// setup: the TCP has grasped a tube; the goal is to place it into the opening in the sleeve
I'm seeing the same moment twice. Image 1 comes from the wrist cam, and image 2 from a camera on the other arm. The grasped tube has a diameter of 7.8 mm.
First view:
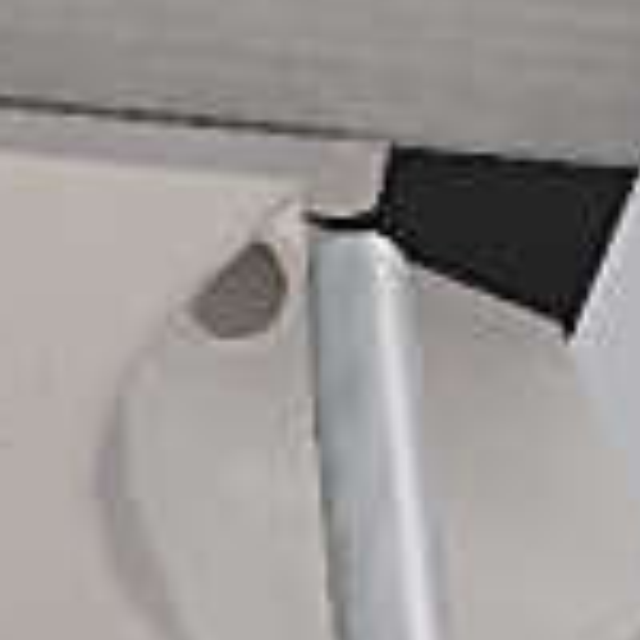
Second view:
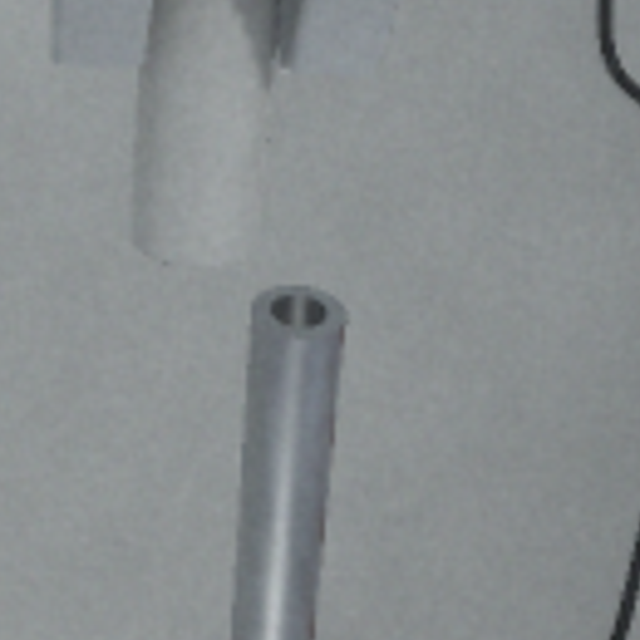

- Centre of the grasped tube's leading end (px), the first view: (356, 282)
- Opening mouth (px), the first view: (233, 287)
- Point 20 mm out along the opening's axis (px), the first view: (232, 438)
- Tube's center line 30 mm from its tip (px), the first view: (387, 584)
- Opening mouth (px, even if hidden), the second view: (192, 243)
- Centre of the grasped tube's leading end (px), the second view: (298, 311)
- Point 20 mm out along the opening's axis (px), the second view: (176, 452)
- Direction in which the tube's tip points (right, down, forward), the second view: [0.00, -0.89, -0.46]
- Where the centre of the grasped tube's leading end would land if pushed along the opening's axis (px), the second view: (303, 262)
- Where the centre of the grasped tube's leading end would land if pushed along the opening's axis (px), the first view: (354, 252)

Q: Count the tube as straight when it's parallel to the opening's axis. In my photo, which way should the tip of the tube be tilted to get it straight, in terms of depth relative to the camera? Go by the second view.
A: Away from the camera

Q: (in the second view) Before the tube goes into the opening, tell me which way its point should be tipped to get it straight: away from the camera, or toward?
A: Away

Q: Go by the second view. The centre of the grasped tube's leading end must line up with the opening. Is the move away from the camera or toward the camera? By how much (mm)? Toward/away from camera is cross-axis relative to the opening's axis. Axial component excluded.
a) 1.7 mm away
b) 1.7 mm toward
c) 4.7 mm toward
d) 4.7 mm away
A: a

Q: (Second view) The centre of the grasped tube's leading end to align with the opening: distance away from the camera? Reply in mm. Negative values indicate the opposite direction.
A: 1.7

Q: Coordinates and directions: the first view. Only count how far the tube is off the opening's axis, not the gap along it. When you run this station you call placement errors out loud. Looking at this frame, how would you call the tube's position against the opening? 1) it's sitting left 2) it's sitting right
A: 2

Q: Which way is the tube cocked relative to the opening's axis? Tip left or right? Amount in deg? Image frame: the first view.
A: Left, 1.9°

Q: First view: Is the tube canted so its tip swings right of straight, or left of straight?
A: Left

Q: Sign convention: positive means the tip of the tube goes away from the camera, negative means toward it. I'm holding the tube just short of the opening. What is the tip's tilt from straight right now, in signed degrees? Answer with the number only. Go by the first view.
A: -8.3

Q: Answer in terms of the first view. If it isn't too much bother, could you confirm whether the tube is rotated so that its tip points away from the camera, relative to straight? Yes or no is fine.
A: No
